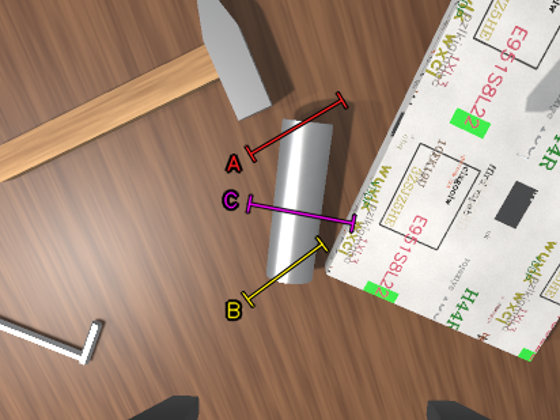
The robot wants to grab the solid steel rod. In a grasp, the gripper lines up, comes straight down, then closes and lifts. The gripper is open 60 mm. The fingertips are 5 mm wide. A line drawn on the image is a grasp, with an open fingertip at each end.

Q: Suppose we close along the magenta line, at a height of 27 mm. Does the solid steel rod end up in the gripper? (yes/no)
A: no
